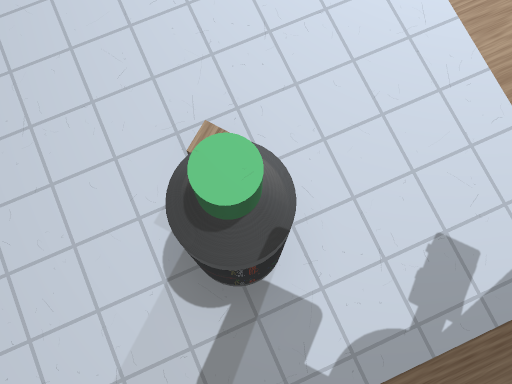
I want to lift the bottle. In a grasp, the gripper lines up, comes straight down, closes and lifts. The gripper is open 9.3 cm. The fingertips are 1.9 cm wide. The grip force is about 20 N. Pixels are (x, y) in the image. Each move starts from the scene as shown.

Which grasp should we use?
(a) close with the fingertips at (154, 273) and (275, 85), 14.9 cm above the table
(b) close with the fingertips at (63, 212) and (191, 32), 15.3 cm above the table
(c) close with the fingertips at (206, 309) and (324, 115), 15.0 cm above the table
(a)

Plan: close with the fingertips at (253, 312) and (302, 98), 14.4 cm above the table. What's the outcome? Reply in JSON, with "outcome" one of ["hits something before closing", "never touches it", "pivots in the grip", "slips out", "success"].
{"outcome": "slips out"}

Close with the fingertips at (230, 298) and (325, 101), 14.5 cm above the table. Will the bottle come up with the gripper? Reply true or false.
false

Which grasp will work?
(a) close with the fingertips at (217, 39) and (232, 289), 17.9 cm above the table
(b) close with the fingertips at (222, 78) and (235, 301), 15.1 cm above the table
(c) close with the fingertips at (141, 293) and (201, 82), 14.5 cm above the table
(b)
